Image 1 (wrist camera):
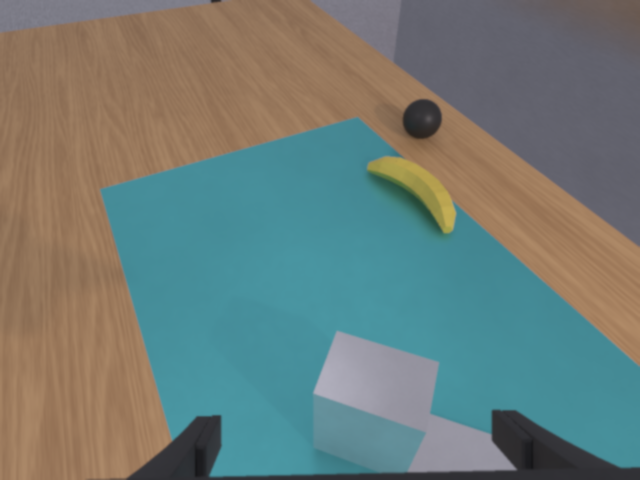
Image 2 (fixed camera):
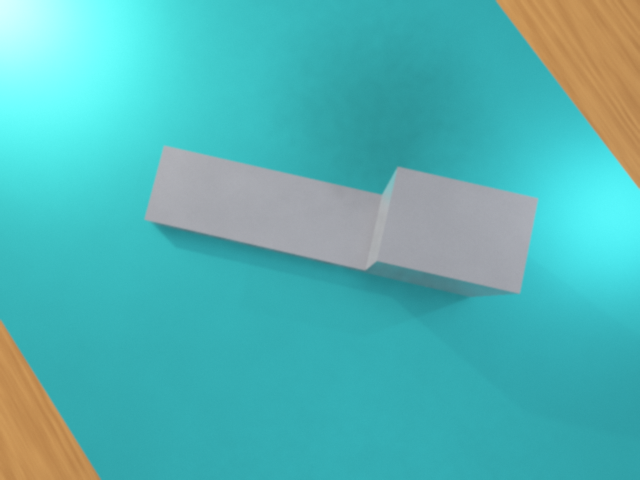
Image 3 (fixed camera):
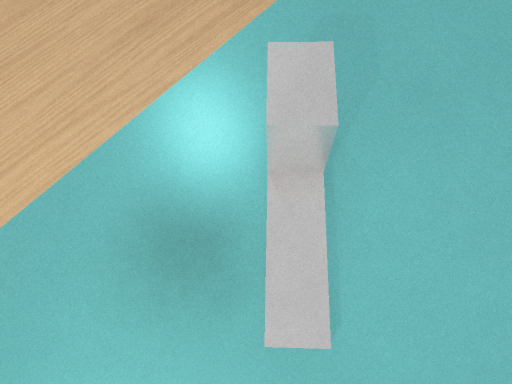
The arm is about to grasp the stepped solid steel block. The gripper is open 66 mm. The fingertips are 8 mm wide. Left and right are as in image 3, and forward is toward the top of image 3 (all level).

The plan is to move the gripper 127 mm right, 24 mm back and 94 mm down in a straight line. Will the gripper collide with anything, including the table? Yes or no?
No
